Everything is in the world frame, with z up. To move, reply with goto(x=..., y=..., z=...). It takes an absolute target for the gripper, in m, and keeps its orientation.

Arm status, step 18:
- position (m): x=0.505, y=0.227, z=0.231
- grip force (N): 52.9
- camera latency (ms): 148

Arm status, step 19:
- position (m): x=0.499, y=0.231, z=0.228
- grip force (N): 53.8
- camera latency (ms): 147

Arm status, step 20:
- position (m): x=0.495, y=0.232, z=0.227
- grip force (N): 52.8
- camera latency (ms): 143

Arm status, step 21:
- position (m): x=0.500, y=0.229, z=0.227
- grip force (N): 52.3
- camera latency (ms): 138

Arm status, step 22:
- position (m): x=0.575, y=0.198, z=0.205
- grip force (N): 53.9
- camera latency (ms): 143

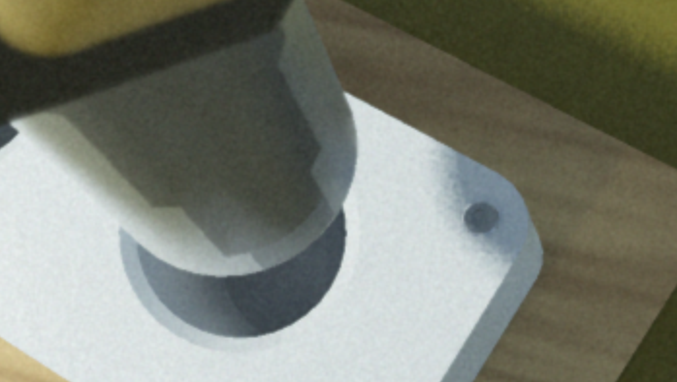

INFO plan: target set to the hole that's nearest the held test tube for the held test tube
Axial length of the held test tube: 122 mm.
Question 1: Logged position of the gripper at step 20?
x=0.495, y=0.232, z=0.227
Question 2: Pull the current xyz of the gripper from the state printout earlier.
x=0.575, y=0.198, z=0.205
